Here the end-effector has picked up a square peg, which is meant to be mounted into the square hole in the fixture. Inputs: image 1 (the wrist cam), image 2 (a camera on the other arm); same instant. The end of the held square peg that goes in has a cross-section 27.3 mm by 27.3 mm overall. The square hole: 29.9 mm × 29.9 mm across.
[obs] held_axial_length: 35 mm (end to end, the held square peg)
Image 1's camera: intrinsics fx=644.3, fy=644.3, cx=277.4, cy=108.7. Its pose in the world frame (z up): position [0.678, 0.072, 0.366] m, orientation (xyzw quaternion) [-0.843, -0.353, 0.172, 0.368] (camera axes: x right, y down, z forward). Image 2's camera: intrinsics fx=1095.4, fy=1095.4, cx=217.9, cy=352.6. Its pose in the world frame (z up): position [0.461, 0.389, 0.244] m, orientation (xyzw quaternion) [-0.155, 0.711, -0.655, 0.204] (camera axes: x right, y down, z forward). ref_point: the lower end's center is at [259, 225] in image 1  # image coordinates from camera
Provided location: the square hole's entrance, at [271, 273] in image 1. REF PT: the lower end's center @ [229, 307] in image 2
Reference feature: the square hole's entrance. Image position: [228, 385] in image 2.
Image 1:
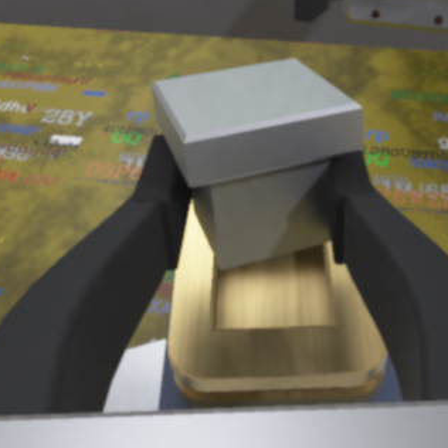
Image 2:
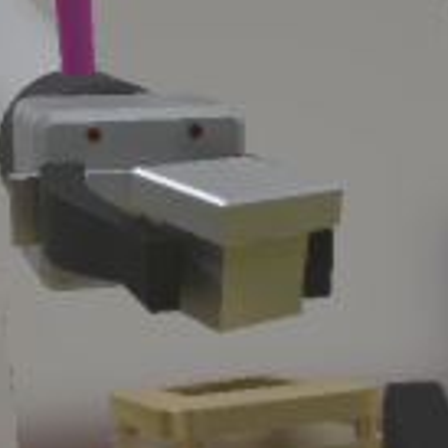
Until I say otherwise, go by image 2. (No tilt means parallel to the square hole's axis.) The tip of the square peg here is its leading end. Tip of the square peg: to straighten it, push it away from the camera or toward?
Toward
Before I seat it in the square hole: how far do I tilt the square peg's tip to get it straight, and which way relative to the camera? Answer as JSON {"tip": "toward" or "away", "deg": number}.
{"tip": "toward", "deg": 19}
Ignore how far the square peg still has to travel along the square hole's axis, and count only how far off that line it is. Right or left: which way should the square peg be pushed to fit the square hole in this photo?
It should be pushed to the left.
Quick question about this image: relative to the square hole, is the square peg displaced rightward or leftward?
It's displaced rightward.
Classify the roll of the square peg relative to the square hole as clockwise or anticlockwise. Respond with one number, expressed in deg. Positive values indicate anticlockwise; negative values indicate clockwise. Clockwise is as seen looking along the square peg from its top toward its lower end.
+19
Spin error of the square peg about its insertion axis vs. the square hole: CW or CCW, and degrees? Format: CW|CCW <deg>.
CCW 19
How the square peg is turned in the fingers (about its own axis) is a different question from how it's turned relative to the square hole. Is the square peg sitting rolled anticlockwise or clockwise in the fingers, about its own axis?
anticlockwise
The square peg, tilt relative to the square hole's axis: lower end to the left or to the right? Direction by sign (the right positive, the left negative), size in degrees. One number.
-8
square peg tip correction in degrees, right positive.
8
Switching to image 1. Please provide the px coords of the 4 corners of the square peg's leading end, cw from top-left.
[193, 212], [291, 189], [333, 240], [220, 270]
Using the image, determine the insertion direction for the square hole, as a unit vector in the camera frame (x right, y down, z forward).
[0.03, 0.74, 0.67]
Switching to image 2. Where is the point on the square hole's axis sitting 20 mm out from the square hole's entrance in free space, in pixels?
[222, 310]
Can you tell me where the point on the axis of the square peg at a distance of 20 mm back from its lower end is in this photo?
[233, 234]
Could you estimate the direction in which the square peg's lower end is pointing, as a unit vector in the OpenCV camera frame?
[-0.05, 0.92, 0.38]
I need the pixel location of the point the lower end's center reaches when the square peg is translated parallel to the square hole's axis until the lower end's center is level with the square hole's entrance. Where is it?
[235, 384]
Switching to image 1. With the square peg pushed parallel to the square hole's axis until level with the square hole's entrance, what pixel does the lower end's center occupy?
[263, 274]
